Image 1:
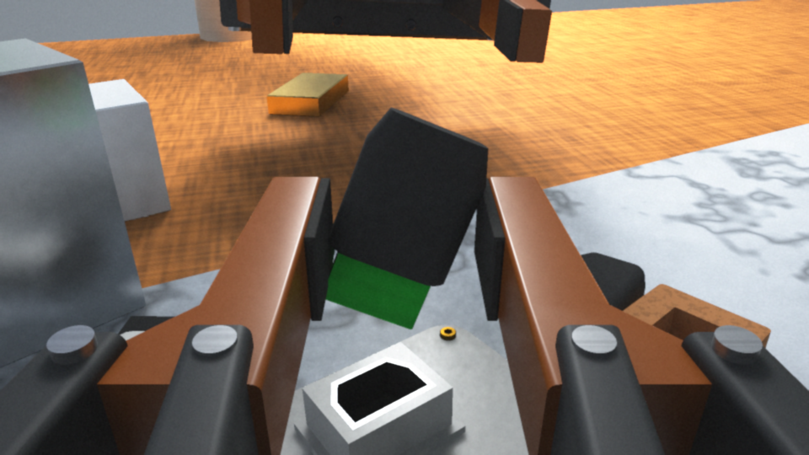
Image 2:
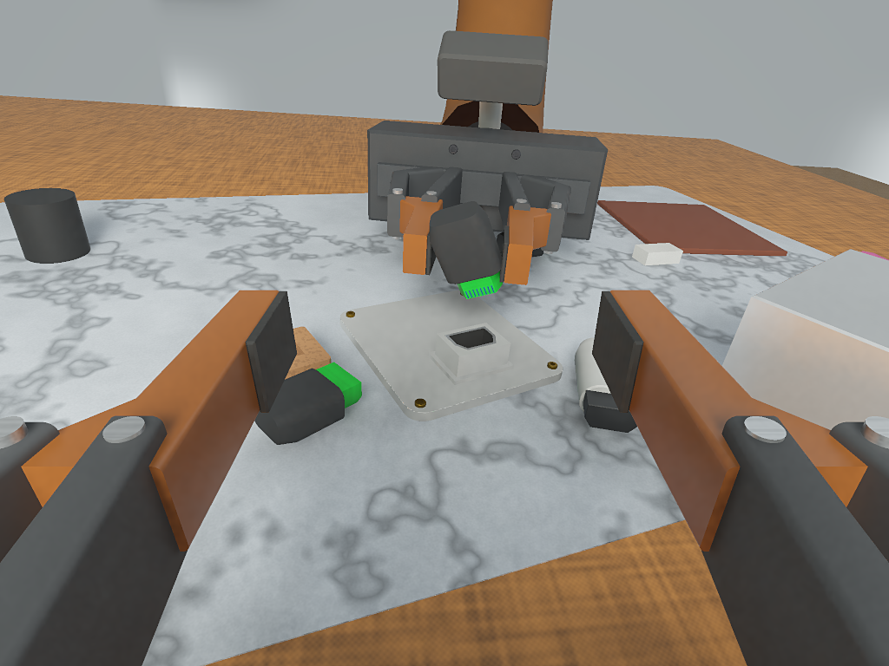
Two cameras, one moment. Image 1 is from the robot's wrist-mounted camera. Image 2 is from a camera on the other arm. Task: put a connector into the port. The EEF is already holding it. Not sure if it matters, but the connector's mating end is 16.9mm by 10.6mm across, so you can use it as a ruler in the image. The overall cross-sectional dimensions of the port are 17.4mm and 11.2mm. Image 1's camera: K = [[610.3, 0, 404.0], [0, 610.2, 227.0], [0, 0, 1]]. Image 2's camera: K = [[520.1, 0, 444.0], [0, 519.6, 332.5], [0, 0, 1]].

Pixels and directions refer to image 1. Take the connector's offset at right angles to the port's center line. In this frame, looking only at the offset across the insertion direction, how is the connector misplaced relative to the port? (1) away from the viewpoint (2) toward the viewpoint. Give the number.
2
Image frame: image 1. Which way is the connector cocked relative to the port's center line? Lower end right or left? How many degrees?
24° left
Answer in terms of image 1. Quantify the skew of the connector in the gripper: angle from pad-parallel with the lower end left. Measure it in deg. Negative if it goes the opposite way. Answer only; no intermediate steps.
22
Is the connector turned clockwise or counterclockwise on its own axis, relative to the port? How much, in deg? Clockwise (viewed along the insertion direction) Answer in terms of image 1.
36° clockwise
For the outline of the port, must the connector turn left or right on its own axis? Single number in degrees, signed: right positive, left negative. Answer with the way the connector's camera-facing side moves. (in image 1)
36
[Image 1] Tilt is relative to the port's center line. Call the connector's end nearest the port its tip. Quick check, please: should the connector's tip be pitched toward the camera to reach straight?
No
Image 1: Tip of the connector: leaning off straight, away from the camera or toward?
Toward
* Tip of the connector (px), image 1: [367, 303]
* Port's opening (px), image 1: [377, 387]
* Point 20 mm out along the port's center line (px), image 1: [372, 305]
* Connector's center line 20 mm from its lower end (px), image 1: [408, 203]
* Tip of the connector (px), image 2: [481, 287]
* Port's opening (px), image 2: [473, 338]
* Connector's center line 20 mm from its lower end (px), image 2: [465, 246]
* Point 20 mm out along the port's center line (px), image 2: [478, 294]
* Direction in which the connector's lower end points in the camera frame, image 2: [0.34, 0.70, 0.62]
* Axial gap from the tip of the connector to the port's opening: 22 mm
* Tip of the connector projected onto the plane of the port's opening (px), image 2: [475, 335]
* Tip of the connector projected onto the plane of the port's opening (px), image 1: [372, 395]
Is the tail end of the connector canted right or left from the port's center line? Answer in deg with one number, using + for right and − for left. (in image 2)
-23
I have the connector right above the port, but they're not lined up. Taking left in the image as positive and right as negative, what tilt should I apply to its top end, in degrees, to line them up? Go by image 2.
-23°
